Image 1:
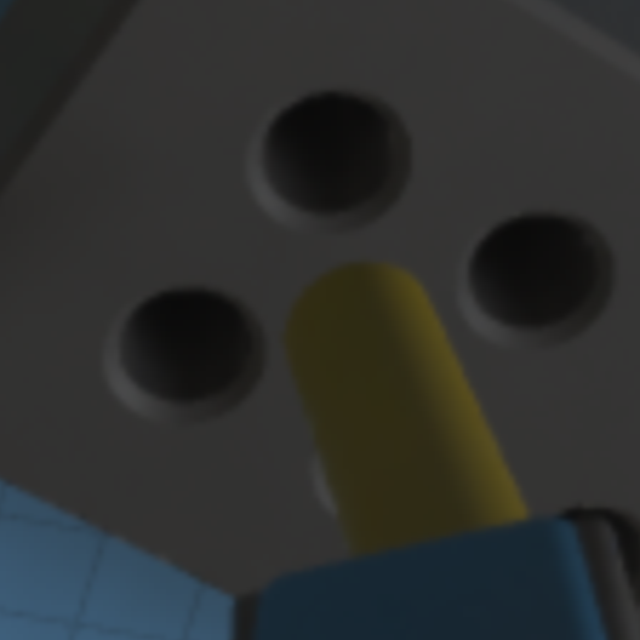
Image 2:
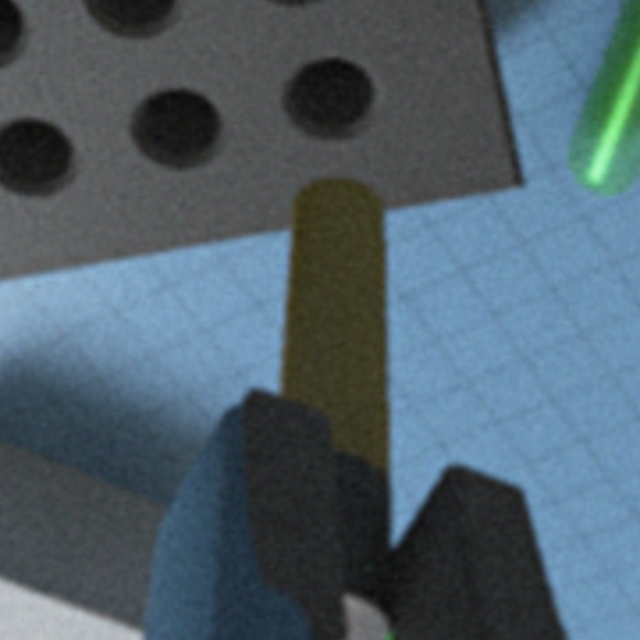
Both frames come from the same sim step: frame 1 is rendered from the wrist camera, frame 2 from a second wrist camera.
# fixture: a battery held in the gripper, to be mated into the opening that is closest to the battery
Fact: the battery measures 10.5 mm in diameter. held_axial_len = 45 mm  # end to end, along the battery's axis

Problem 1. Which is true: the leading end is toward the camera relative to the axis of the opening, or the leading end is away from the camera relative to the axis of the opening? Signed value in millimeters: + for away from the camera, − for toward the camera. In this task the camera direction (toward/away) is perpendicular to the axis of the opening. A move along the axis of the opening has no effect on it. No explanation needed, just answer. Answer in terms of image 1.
0.0
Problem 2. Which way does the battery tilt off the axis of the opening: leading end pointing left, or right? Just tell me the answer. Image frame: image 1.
Left
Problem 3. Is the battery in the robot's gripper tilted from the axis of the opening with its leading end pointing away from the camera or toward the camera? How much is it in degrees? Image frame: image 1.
Away, 1°
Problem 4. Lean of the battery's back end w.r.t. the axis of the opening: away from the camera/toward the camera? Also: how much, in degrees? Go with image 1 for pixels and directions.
Toward, 1°
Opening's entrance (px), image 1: x=329, y=161
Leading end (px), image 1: x=357, y=326
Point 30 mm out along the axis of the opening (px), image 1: x=373, y=402
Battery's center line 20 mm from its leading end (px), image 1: x=432, y=518
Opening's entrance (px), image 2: x=333, y=98
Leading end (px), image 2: x=338, y=208
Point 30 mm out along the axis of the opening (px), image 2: x=340, y=261
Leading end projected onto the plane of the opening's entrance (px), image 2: x=333, y=97
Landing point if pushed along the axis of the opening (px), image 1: x=328, y=161
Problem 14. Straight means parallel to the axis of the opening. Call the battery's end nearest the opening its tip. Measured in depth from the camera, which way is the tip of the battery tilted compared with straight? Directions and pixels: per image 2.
Toward the camera
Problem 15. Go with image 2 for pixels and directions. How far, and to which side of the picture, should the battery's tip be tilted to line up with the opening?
3° to the left
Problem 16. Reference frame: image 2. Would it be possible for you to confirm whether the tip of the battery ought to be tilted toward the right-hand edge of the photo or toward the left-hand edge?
It ought to be tilted toward the left-hand edge.
